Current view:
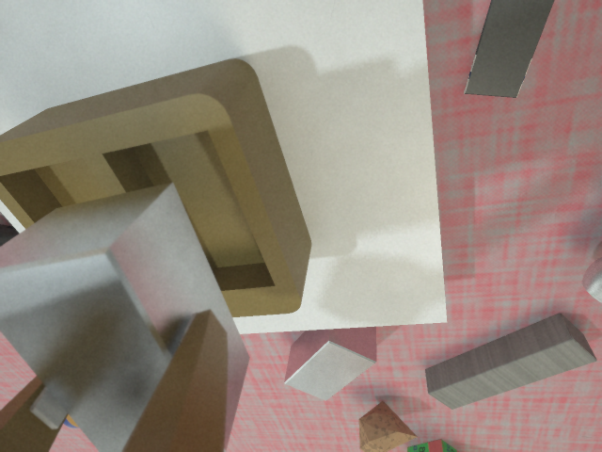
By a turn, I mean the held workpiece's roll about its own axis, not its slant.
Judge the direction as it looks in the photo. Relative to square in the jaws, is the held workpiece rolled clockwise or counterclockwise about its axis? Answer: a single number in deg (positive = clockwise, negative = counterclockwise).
8
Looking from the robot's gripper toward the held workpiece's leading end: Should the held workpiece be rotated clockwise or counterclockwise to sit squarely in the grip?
Counterclockwise
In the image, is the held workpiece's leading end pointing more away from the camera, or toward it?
Away
